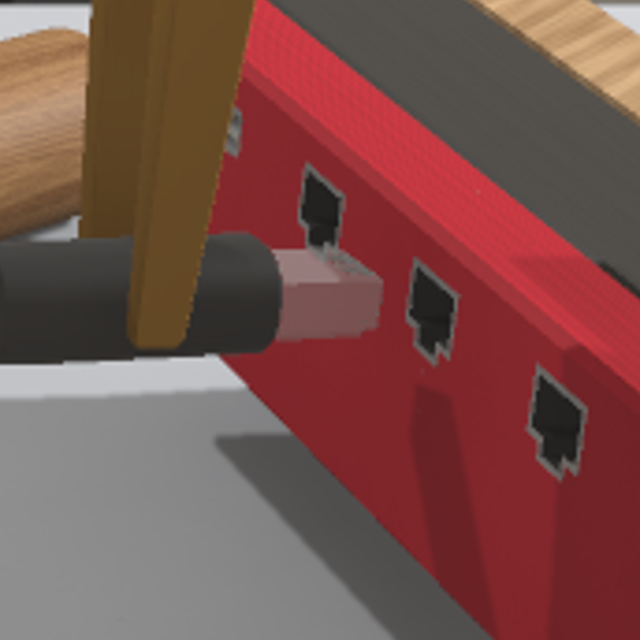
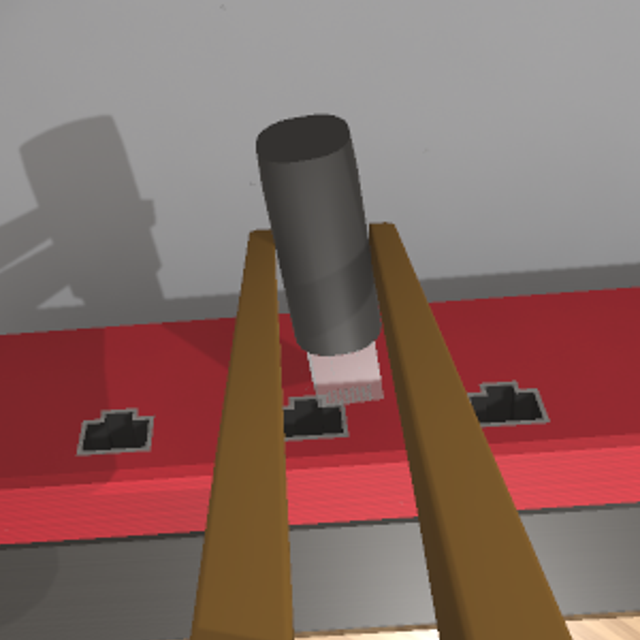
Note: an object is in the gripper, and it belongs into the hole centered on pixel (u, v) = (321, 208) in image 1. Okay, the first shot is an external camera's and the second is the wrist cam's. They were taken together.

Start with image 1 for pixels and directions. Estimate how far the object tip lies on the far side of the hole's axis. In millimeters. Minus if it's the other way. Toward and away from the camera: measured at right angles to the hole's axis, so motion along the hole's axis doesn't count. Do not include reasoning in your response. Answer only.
-26
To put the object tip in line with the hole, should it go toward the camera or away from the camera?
away
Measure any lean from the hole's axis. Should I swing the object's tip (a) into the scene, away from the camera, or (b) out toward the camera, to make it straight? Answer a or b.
b
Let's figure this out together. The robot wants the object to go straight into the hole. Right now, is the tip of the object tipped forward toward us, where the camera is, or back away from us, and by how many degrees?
Back away from us, 6 degrees.
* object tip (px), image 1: (359, 288)
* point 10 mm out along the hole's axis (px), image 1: (251, 209)
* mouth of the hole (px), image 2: (505, 407)
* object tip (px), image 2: (349, 391)
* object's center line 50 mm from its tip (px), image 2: (305, 154)
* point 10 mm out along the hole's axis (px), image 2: (509, 366)
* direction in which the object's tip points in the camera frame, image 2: [0.19, 0.83, 0.53]
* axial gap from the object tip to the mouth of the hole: 7 mm
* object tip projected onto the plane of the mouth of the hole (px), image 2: (350, 417)
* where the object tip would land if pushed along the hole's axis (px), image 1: (407, 287)
